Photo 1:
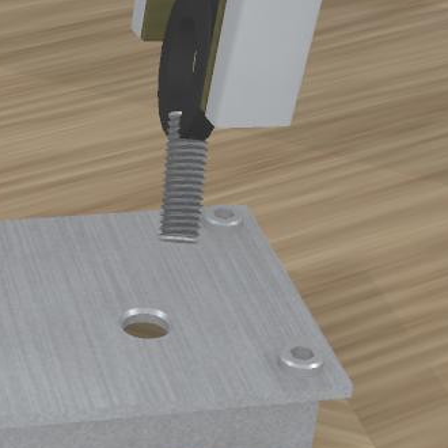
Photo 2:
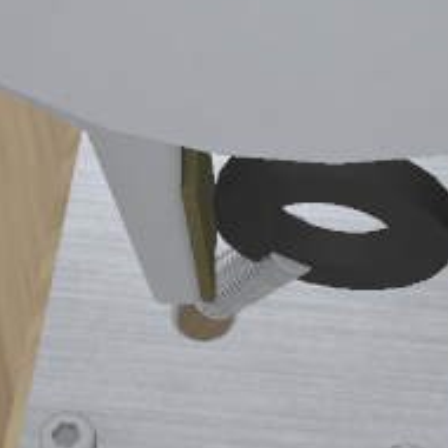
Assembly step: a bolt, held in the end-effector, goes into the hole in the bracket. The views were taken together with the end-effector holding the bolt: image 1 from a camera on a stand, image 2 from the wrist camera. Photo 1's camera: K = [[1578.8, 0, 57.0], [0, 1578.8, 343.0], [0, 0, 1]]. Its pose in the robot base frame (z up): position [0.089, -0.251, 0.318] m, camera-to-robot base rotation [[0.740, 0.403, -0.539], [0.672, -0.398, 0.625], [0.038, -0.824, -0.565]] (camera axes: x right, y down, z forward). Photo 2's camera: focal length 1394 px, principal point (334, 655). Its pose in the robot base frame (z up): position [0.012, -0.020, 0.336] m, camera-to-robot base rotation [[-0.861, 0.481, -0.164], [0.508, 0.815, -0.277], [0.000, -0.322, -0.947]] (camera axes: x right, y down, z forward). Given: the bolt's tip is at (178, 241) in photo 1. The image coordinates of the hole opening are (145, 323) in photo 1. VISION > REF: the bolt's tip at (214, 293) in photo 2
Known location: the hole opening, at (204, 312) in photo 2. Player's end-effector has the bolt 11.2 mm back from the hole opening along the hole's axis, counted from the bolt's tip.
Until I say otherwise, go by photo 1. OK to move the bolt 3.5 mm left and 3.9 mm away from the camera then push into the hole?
No. That move goes the wrong way. Tilt the bolt's back end 34 deg toward the camera, pivoting on its lower end. Shift the bolt 3.5 mm left and 3.9 mm toward the camera. Then slide it straight in.
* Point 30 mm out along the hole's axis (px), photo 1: (162, 128)
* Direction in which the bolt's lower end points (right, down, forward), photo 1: [-0.09, 1.00, 0.00]
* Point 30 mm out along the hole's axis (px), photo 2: (176, 137)
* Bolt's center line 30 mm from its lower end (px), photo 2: (366, 198)
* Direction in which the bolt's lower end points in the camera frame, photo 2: [-0.52, 0.06, 0.85]
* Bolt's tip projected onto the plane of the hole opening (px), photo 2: (222, 348)
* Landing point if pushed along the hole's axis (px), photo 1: (172, 309)
